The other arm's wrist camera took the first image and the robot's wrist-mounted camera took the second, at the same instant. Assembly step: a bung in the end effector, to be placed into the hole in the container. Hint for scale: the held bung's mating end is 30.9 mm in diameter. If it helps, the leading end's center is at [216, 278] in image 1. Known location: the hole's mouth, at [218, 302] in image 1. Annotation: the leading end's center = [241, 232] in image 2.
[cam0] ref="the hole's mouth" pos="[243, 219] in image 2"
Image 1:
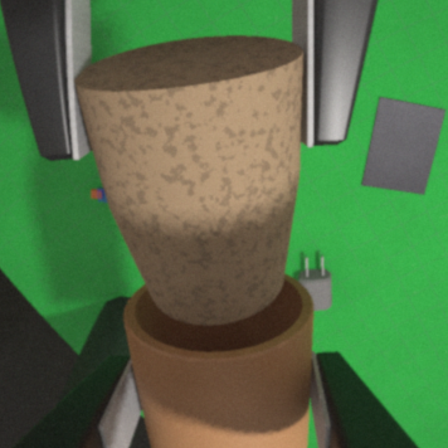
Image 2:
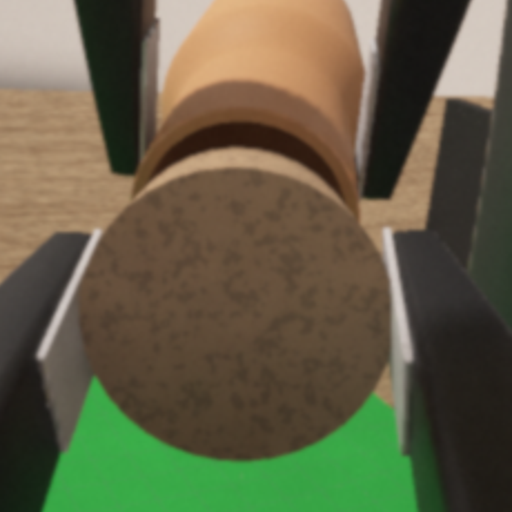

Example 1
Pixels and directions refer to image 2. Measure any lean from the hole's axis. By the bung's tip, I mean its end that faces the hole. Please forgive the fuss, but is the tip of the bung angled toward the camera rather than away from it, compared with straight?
No
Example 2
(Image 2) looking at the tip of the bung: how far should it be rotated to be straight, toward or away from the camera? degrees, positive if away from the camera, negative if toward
-12°
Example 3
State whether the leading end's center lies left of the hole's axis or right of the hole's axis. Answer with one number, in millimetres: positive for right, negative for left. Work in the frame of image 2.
0.0
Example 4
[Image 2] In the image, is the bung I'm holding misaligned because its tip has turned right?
No
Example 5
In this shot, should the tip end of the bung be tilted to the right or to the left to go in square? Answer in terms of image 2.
It should be tilted to the right.
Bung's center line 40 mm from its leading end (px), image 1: [187, 57]
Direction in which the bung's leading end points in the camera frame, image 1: [0.03, 0.81, 0.59]
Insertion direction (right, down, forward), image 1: [-0.01, 0.91, 0.42]
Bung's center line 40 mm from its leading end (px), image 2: [236, 323]
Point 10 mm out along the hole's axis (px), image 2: [238, 247]
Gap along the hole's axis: 5.3 mm
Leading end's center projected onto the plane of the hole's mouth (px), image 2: [243, 218]
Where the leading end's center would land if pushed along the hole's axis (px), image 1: [218, 302]
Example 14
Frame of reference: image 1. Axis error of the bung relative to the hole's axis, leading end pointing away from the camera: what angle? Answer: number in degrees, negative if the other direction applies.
11
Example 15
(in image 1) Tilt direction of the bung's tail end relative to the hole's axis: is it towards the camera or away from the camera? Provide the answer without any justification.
Towards
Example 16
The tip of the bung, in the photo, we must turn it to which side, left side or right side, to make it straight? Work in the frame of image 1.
left
